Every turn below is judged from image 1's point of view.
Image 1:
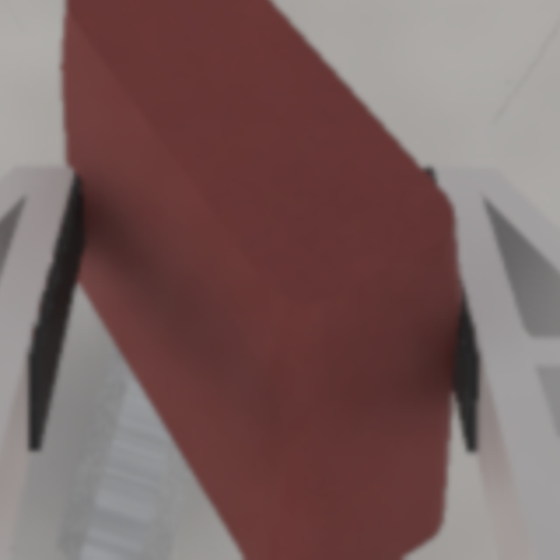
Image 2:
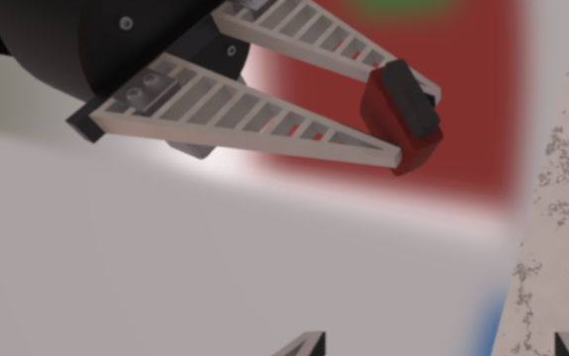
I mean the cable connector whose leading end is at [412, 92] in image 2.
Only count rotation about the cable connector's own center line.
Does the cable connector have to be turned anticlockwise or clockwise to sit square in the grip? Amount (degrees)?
31° clockwise

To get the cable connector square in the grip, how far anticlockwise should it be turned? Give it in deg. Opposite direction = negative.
-31

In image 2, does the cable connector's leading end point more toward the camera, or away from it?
Toward
